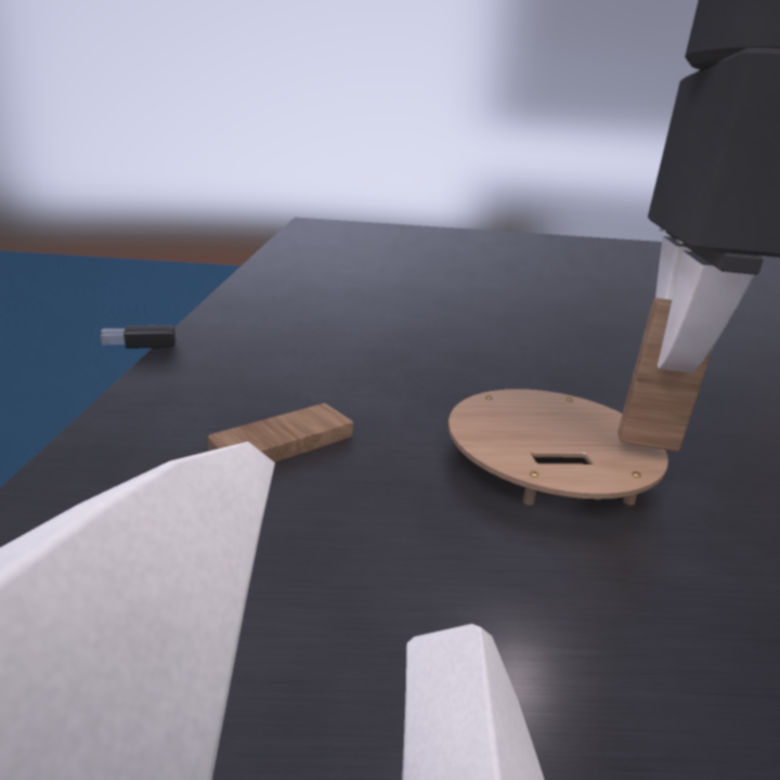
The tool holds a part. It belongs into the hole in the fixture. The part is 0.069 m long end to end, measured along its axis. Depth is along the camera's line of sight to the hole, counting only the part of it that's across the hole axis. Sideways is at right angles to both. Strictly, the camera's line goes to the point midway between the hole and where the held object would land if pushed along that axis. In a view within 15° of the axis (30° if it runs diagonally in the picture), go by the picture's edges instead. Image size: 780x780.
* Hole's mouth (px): (561, 457)
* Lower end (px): (647, 443)
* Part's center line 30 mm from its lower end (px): (663, 386)
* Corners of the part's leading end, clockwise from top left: (618, 434), (673, 443), (676, 451), (620, 442)
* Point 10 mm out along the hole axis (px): (565, 439)
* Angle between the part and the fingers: 1°
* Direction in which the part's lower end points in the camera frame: [-0.08, 0.91, 0.40]
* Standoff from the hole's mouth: 6.8 mm
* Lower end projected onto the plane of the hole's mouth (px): (643, 455)
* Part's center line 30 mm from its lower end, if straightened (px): (663, 386)
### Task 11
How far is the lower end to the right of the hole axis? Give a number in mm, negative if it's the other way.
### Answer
35.2
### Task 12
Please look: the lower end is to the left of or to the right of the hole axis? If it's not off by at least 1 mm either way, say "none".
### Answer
Right
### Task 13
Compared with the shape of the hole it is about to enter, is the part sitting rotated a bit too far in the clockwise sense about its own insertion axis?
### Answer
Yes
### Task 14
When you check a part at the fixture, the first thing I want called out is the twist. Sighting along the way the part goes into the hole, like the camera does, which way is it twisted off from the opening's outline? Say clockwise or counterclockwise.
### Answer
clockwise
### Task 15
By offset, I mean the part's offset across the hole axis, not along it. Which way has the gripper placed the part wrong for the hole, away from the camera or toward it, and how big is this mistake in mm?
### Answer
Away from the camera, 24.9 mm.
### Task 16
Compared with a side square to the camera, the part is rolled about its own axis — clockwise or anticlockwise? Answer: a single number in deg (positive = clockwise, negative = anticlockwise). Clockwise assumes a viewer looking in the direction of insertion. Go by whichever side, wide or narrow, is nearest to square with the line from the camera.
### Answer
-16
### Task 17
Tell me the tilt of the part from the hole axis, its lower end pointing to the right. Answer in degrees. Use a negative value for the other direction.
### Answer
0
